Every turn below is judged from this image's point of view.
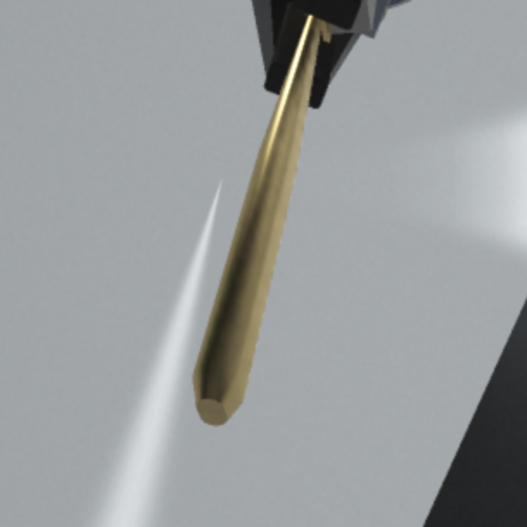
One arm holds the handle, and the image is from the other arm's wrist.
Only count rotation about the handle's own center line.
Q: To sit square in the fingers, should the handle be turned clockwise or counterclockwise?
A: Clockwise
